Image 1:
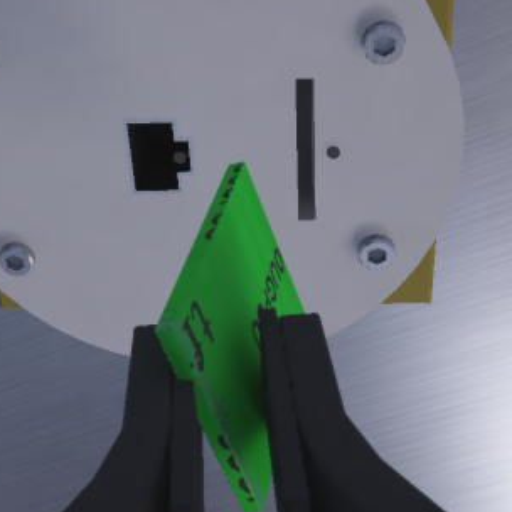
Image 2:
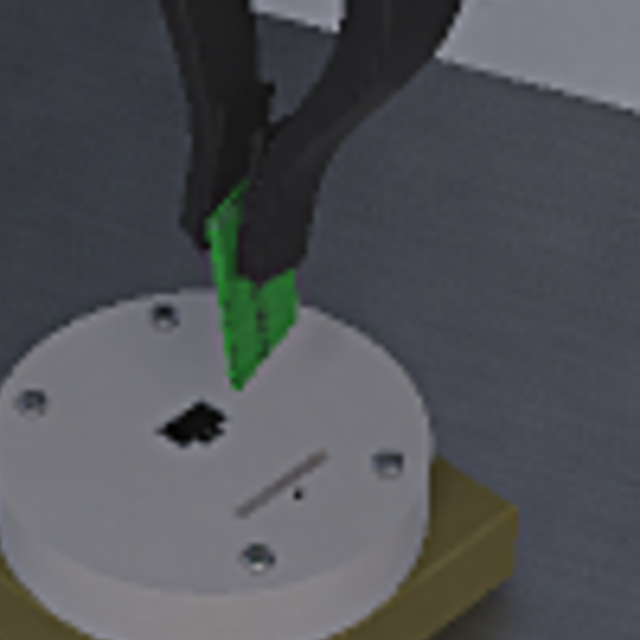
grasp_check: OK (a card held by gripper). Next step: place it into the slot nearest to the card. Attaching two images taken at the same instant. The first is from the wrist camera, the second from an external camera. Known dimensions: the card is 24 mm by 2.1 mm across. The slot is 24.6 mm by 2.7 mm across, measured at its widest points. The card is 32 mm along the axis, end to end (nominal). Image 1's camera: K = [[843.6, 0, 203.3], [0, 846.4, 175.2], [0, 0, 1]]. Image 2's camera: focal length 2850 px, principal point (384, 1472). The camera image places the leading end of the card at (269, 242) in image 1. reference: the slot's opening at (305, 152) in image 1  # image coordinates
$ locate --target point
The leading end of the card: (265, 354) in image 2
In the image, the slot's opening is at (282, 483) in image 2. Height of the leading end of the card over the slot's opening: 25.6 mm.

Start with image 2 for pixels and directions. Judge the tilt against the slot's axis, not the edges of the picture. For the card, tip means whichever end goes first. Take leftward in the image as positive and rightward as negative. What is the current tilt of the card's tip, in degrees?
-7°

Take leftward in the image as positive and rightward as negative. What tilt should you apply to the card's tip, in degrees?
7°

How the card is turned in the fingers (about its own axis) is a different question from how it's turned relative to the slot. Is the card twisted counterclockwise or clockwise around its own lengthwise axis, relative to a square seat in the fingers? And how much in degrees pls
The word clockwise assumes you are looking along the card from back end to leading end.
17° counterclockwise

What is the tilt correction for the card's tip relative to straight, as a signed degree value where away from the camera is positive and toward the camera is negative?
+7°

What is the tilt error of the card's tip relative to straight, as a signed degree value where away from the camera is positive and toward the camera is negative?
-7°

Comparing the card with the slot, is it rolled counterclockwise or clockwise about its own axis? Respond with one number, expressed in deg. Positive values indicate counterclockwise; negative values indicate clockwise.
18

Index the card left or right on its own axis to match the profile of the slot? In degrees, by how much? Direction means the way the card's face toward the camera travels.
18° left

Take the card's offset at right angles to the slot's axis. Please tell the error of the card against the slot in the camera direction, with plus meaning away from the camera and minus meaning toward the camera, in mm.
+4.5 mm

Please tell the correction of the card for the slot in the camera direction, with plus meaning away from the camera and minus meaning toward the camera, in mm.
-4.5 mm

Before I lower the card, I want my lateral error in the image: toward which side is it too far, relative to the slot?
The left.

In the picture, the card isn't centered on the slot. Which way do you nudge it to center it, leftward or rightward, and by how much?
Rightward, 3.2 mm
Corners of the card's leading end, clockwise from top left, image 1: (229, 163), (244, 160), (306, 315), (291, 317)
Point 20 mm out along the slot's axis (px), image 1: (310, 224)
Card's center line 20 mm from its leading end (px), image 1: (237, 345)
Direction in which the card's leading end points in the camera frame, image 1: [0.24, -0.49, 0.84]
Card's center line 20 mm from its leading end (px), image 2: (252, 251)
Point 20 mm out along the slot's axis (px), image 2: (282, 396)
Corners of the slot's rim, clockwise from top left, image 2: (232, 512), (321, 449), (332, 455), (242, 519)
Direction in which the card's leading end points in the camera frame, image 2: [0.08, 0.60, 0.79]
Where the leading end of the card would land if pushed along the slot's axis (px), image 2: (265, 467)
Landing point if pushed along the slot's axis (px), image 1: (270, 147)
